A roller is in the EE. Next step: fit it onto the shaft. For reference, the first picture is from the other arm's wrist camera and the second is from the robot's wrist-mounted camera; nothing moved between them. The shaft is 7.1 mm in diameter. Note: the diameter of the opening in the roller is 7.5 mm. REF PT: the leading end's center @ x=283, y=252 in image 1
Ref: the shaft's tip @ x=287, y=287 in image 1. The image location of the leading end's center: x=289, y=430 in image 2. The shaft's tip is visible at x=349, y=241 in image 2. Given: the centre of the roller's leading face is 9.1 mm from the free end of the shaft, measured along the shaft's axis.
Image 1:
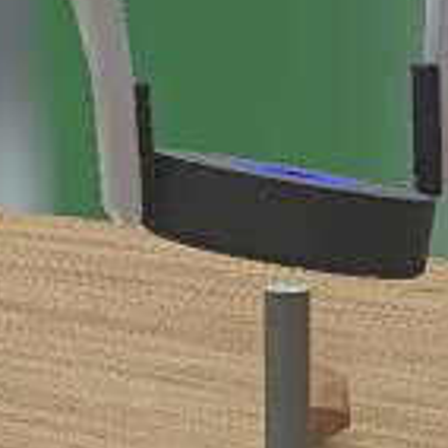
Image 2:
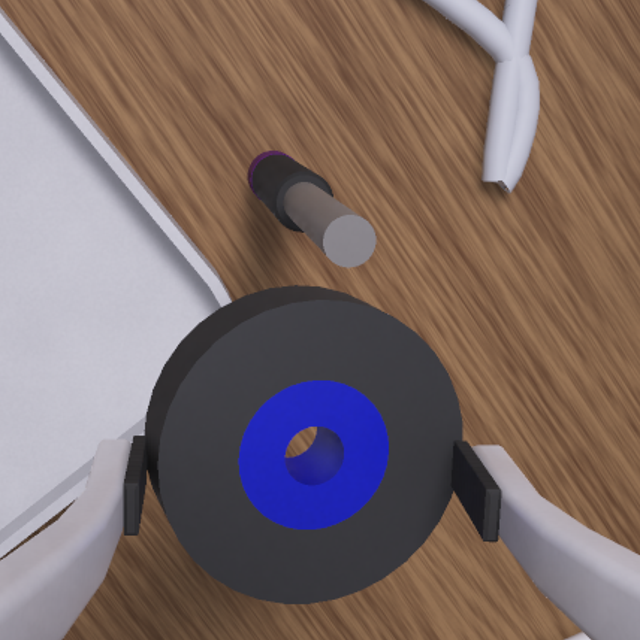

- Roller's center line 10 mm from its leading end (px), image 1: x=295, y=177
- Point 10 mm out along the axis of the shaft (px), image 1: x=286, y=220
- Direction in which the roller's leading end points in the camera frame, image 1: [-0.17, 0.96, 0.21]
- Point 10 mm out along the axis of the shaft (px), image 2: x=363, y=252
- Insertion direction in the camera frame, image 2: [-0.03, -0.20, 0.98]
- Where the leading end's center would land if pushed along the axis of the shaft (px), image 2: x=281, y=409
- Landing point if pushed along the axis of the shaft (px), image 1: x=284, y=320
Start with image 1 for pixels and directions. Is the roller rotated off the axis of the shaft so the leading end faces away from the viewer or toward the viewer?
Toward
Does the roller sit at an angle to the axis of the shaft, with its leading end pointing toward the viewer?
Yes
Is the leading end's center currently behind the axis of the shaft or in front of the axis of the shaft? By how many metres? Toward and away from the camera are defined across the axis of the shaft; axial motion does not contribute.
In front, 0.0249 m
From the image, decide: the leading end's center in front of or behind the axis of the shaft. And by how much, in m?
In front, 0.0249 m
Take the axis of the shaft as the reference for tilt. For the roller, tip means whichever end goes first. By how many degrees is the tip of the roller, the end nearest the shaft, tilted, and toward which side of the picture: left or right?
9° to the left
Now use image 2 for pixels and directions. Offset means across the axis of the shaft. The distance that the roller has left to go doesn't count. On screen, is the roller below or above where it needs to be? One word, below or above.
below
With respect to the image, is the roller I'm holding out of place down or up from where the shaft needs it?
down
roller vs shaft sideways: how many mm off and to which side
8.7 mm, left
